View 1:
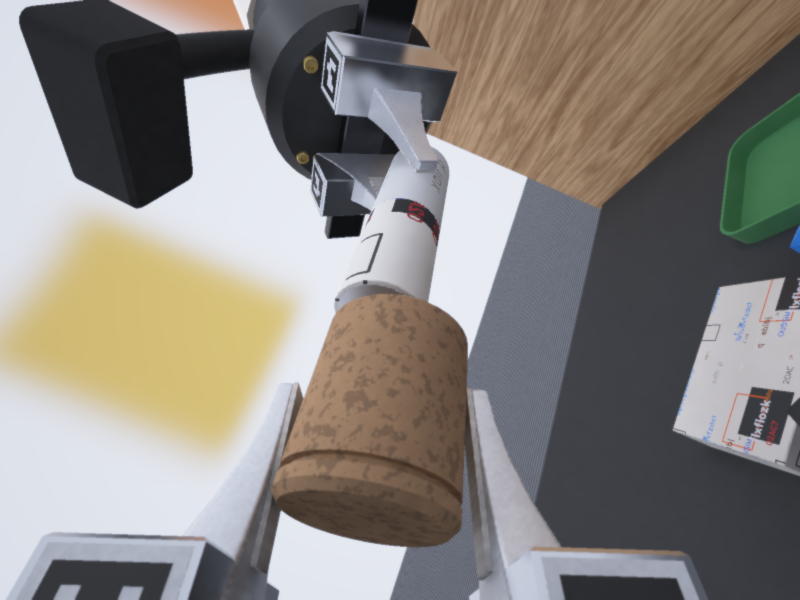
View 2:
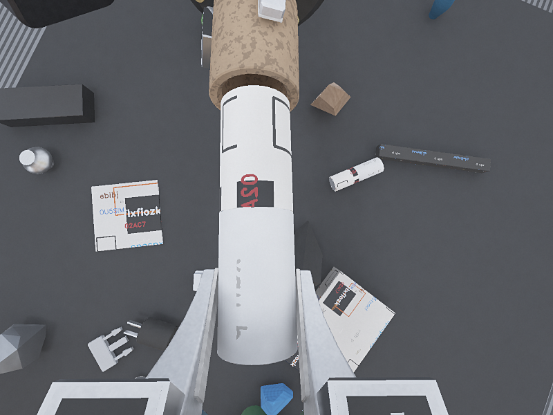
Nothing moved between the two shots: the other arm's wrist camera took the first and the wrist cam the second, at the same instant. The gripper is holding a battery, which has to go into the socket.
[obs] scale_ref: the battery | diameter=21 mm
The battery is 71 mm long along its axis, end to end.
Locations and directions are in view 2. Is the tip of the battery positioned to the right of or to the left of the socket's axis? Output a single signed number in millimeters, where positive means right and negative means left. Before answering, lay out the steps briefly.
Tip at [255, 105], socket at [254, 99]
Gap along the axis ≈ 5.7 mm
Pushed straight in, it lands at [255, 89]
Its miss has a component of 1.0 px right
Scale that way ≈ 3.11 px/mm
Offset = 1.0 / 3.11 = 0.3 mm
Answer: 0.3
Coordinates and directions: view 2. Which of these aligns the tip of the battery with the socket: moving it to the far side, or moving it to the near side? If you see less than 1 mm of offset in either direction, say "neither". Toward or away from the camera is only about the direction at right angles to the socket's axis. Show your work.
View 2: tip at [255, 105], socket at [254, 99]
View 1: tip at [378, 316], socket at [398, 341]
Let g be the gap along the axis, d the offset away from view 2's camera, and s the offset to the right in view 2
s ≈ 0.3 mm
In view 2 it looks 1.8 mm out along the axis: 0.83 g + 0.55 d = 1.8
In view 1 it looks -5.4 mm across the axis (right is positive): 0.99 d - 0.1 s = -5.4
Solving: g = 5.8 mm, d = -5.4 mm
Answer: Far side
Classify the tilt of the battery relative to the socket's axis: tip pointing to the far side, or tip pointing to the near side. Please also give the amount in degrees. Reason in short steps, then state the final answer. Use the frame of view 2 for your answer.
If it were straight, the battery would be seen about 58° from end-on
It's seen about 59° from end-on
Its back end leans 59 - 58 = 1° to the far side, so its tip points to the near side
Answer: 1° to the near side
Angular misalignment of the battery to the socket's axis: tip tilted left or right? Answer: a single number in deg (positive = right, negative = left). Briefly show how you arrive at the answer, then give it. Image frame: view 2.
Tip at [255, 105]
50 mm back along its center line: [257, 271]
If it were straight, that would be at [252, 272]
The difference has a component of 4.2 px right
At about 3.66 px/mm, that's 4.2 / 3.66 = 1.1 mm
Its back end leans asin(1.1 / 50) = 1° that way, so its tip points left
Answer: -1
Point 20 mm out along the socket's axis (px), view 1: [410, 278]
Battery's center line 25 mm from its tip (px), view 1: [397, 249]
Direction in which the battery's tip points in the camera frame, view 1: [-0.17, 0.69, -0.70]
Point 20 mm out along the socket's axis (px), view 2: [253, 155]
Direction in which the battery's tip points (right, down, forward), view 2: [-0.02, -0.99, 0.17]
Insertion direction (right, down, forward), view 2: [0.00, -0.98, 0.20]
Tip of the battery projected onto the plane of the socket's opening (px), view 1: [373, 335]
